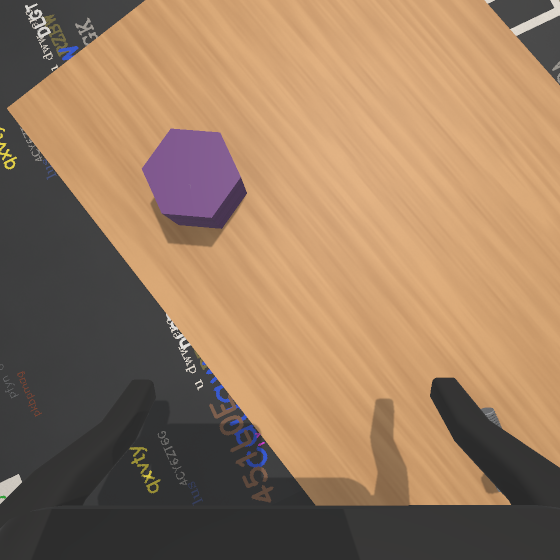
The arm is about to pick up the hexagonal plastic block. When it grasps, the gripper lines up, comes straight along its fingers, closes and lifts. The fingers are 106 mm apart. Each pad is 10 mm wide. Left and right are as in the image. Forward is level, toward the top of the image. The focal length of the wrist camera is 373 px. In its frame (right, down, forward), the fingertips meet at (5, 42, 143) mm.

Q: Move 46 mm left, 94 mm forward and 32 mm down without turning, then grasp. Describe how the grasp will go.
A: It's held firmly, and lifts cleanly.

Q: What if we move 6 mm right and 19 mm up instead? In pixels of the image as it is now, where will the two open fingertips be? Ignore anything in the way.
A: (152, 404) and (471, 402)

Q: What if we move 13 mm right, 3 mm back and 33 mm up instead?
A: (158, 427) and (518, 425)
